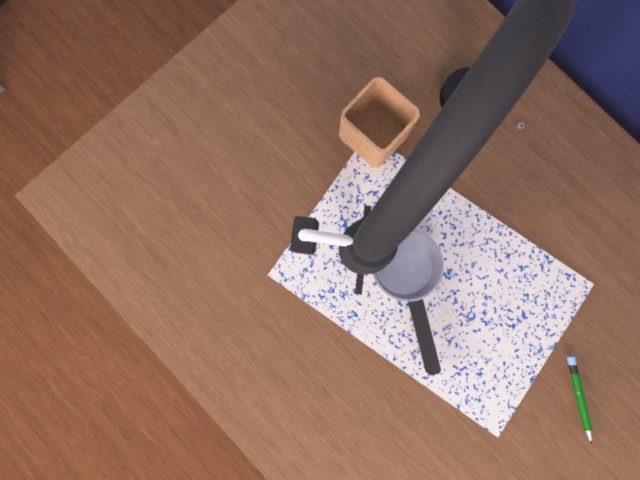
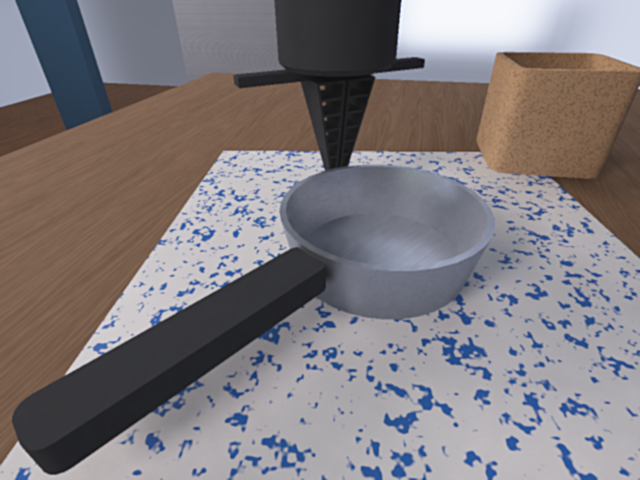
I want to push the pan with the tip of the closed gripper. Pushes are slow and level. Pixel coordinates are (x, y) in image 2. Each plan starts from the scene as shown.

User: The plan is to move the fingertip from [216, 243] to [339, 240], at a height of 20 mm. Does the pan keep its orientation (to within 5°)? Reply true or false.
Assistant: true

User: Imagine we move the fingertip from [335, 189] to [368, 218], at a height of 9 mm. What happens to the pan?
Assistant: It slides, and turns clockwise by about 5° (seen from above).

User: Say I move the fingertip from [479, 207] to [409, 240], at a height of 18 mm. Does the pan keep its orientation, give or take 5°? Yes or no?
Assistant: No
